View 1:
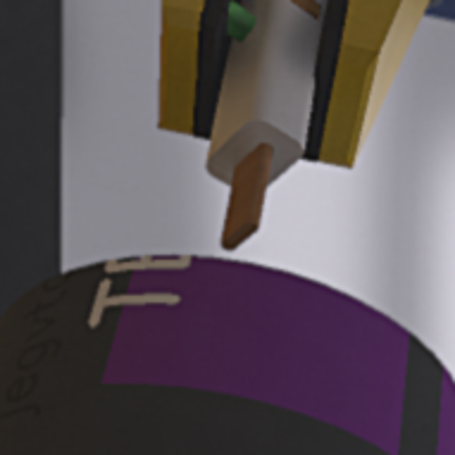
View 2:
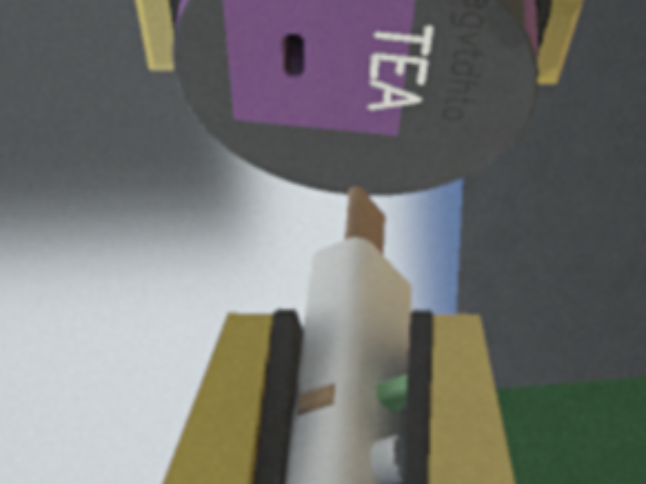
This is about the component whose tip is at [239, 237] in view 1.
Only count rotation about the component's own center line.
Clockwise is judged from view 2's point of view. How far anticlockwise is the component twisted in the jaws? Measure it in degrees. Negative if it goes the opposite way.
+29
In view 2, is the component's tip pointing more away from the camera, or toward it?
Away
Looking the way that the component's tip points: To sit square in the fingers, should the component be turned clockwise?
Yes
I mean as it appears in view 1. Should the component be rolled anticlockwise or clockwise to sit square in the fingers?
Anticlockwise
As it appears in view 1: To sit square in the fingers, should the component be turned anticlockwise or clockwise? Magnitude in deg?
Anticlockwise, 29 deg
